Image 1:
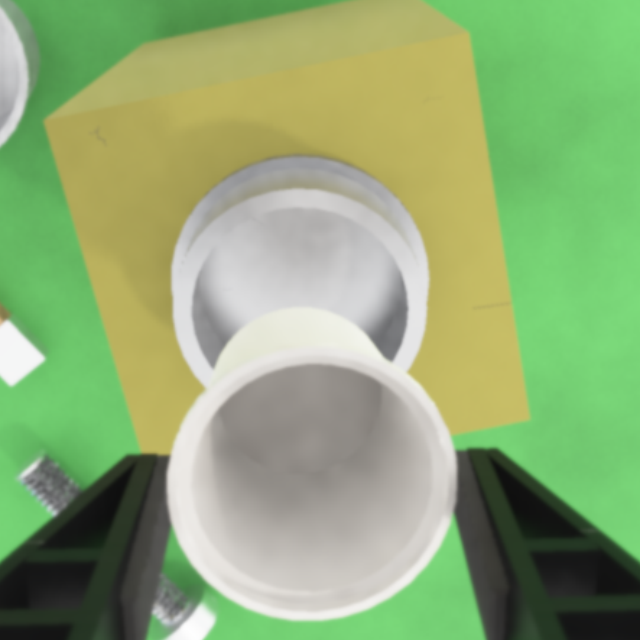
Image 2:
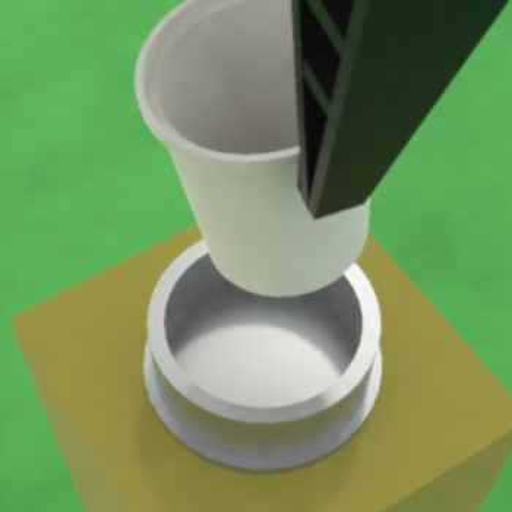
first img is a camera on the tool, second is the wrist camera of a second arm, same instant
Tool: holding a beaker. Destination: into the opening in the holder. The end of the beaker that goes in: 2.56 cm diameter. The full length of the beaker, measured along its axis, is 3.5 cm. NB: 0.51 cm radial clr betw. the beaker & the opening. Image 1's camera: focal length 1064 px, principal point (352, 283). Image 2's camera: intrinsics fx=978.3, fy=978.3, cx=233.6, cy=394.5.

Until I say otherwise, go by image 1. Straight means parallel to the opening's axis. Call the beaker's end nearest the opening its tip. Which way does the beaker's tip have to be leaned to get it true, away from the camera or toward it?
Toward
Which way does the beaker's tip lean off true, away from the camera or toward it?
Away
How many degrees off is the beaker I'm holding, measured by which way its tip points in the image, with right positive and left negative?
-3°
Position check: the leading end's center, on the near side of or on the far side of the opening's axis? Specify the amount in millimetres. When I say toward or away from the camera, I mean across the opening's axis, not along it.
Far side, 3.4 mm
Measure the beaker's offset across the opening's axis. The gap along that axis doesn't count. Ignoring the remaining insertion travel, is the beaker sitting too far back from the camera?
Yes.
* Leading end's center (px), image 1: (299, 393)
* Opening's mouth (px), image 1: (300, 312)
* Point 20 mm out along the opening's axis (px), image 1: (300, 359)
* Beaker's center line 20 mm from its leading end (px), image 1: (307, 442)
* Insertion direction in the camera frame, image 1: [-0.04, -0.32, 0.95]
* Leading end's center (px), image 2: (286, 229)
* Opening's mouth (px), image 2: (263, 318)
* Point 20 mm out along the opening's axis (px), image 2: (265, 252)
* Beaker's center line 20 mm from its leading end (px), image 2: (272, 141)
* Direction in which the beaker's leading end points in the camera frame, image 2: [0.14, 0.47, 0.87]
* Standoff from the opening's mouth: 24.5 mm
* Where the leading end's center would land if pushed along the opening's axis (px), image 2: (281, 313)
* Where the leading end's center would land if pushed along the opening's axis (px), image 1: (300, 331)
